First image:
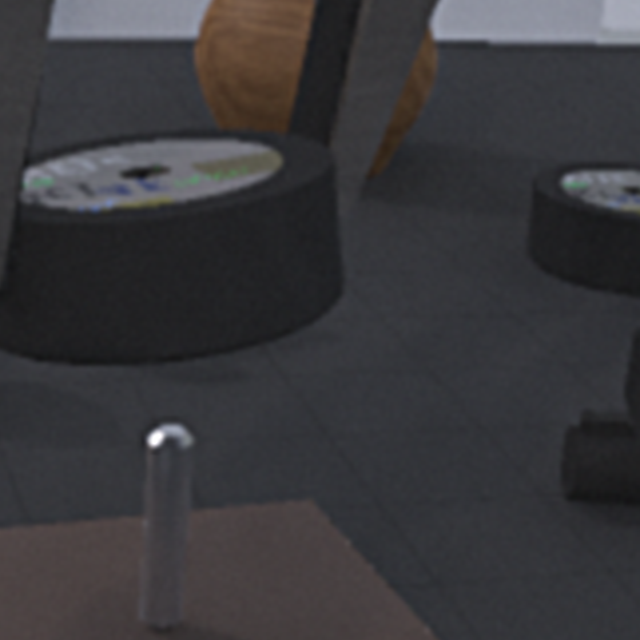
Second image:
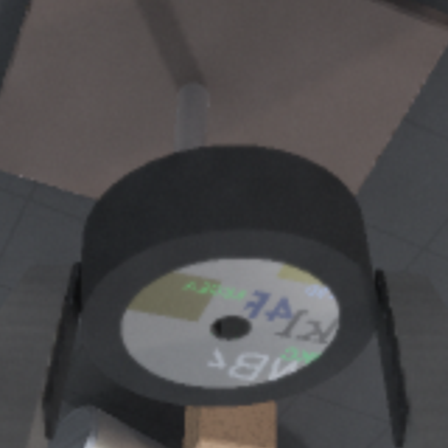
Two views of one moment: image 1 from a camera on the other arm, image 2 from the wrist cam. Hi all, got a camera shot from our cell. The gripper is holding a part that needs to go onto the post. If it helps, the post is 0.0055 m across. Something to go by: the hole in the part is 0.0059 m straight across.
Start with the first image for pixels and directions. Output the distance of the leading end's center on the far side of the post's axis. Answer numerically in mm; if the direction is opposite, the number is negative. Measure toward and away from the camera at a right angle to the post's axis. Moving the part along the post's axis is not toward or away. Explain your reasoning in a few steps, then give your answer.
The first image: leading end at (159, 307), post at (171, 430)
The second image: leading end at (223, 241), post at (187, 184)
Let g be the gap along the axis, d the offset away from the first image's camera, and s the offset to the right in the first image
s ≈ -2.2 mm
In the first image it looks 13.9 mm out along the axis: 0.92 g + 0.39 d = 13.9
In the second image it looks 6.0 mm across the axis (right is positive): -0.6 d - 0.8 s = 6.0
Solving: g = 18.1 mm, d = -7.1 mm
Final answer: -7.1
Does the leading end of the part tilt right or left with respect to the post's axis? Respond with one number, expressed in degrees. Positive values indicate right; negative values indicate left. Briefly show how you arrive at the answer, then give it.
Leading end at (159, 307)
10 mm back along its center line: (150, 222)
If it were straight, that would be at (164, 223)
The difference has a component of 13.5 px left
At about 8.92 px/mm, that's 13.5 / 8.92 = 1.5 mm
Its tail end leans asin(1.5 / 10) = 9° that way, so its leading end points right
Final answer: 9
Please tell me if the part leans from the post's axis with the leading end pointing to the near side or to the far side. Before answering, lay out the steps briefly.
Leading end at (159, 307)
10 mm back along its center line: (150, 222)
If it were straight, that would be at (164, 223)
The difference has a component of 1.2 px to the far side
At about 2.64 px/mm, that's 1.2 / 2.64 = 0.5 mm
Its tail end leans asin(0.5 / 10) = 3° that way, so its leading end points to the near side
Final answer: near side
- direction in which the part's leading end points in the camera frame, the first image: [0.10, 0.95, 0.30]
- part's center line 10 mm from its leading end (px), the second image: (227, 294)
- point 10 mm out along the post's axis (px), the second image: (184, 224)
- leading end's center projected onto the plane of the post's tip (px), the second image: (225, 165)
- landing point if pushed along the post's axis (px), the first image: (151, 452)
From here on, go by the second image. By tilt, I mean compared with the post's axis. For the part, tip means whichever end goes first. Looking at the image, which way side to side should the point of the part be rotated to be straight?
Right
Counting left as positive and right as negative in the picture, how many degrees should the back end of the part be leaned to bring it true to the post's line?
5°
